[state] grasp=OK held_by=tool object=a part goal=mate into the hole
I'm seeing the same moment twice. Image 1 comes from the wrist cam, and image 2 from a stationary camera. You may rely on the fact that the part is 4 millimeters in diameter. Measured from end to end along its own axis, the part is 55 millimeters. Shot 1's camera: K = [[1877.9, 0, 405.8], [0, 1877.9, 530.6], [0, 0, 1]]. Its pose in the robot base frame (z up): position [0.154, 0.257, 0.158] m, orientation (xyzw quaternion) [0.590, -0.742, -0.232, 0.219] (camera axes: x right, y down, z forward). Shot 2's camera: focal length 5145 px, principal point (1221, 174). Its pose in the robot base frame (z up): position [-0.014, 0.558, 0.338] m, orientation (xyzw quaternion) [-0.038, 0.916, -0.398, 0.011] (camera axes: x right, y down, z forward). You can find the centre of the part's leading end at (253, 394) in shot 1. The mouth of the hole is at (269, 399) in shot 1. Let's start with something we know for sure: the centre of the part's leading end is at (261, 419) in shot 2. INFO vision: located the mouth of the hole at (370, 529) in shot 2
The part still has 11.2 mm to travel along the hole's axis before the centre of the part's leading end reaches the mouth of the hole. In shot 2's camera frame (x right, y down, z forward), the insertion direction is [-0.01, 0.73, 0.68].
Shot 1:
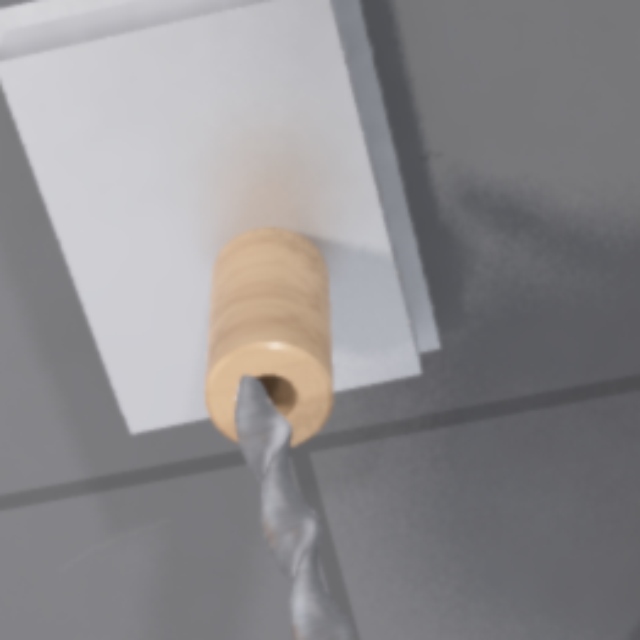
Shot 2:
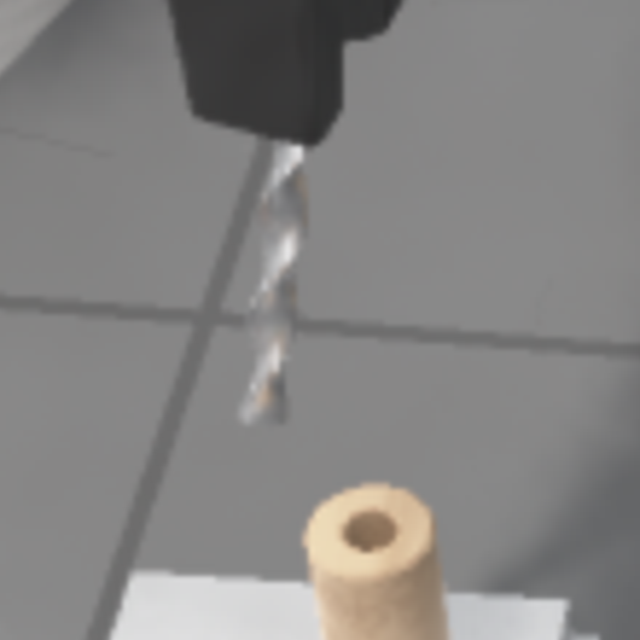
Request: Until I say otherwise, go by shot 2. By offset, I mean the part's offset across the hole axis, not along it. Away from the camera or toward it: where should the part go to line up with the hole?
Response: Toward it
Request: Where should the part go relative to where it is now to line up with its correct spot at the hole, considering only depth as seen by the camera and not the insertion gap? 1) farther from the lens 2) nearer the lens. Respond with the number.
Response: 2
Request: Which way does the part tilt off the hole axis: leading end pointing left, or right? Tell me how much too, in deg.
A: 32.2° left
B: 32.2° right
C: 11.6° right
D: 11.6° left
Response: D
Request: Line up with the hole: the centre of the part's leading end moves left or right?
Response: Right
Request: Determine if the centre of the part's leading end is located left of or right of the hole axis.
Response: Left
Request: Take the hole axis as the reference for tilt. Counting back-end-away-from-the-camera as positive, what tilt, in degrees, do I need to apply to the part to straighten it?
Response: -5.9 degrees
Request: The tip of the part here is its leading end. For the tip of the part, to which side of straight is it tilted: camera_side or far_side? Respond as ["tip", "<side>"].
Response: ["tip", "camera_side"]
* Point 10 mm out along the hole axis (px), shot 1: (268, 471)
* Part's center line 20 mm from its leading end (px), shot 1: (309, 584)
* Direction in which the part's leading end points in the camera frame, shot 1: [-0.24, -0.68, 0.69]
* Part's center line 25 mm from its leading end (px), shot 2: (287, 165)
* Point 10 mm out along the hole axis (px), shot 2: (357, 444)
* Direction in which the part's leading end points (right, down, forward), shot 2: [-0.18, 0.81, 0.56]
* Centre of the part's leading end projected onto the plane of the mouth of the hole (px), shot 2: (278, 515)
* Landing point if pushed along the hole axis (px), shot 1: (255, 316)
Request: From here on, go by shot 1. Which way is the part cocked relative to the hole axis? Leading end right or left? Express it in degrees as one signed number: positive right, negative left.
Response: -11.3
